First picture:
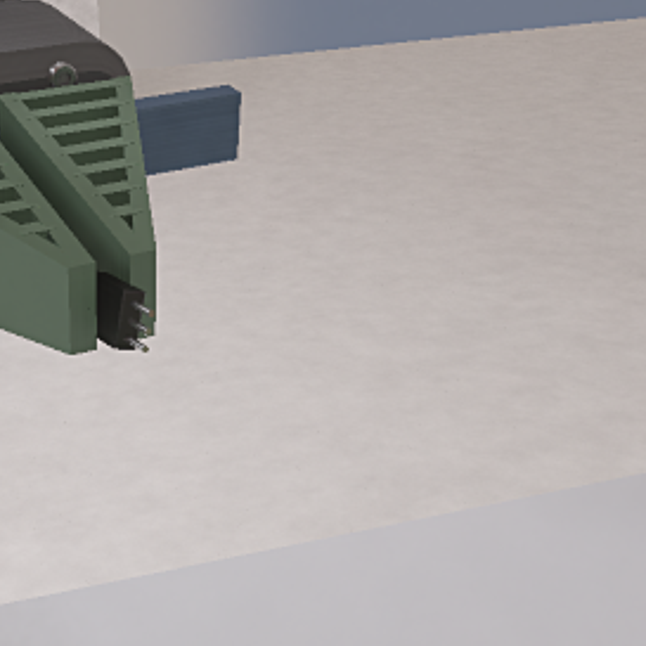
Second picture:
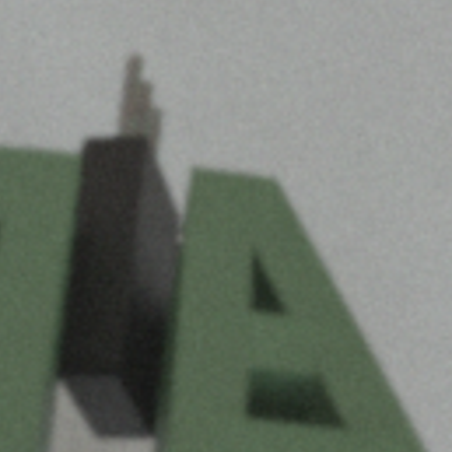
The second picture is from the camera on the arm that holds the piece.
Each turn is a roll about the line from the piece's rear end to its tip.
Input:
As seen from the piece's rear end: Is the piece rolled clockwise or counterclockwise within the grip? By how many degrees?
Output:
Counterclockwise, 17°
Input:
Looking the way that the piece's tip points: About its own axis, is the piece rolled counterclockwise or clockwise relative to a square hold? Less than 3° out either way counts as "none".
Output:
Counterclockwise
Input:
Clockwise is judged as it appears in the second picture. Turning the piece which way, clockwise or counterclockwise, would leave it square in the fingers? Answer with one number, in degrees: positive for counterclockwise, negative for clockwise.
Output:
-17
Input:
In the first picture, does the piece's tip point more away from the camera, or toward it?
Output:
Toward
